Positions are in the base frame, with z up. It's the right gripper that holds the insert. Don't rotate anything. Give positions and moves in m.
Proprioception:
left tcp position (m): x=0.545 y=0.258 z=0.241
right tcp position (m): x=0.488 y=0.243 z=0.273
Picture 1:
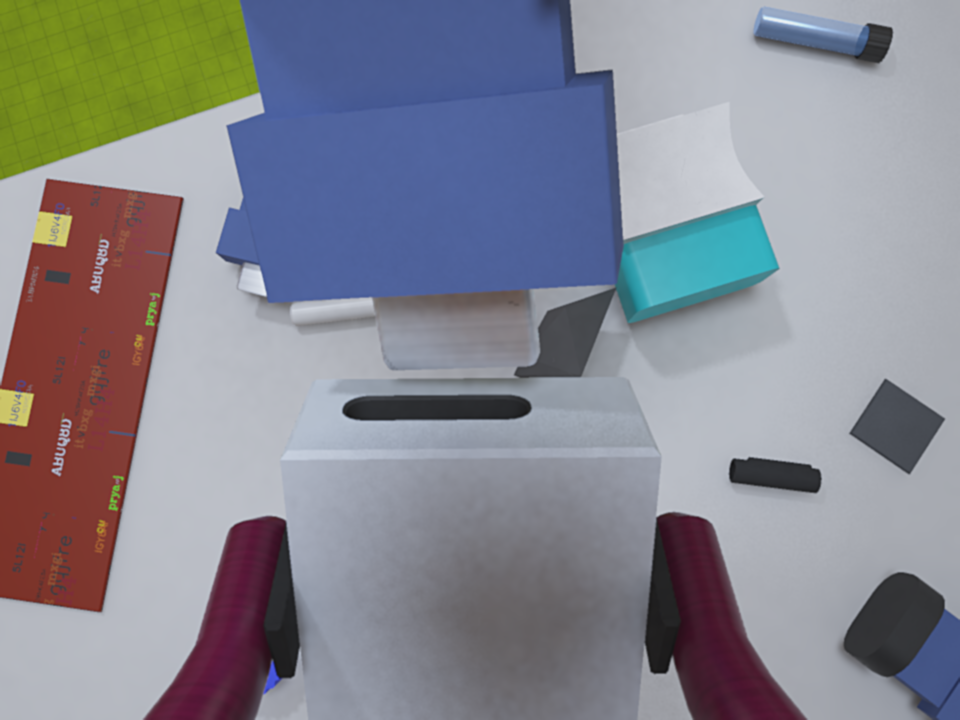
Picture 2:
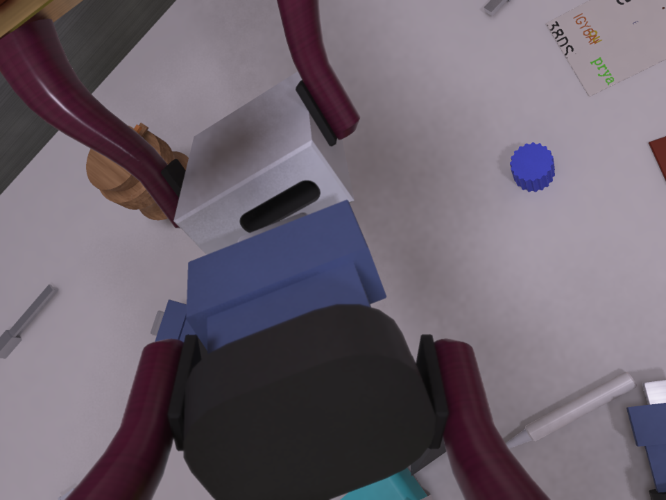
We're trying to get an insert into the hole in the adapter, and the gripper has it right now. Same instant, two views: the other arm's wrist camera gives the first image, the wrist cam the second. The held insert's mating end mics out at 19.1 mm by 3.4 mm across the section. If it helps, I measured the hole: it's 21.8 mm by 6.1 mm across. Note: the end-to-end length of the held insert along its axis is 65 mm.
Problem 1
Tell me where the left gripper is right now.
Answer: x=0.545 y=0.258 z=0.241
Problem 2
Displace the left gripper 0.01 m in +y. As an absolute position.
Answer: x=0.545 y=0.268 z=0.241
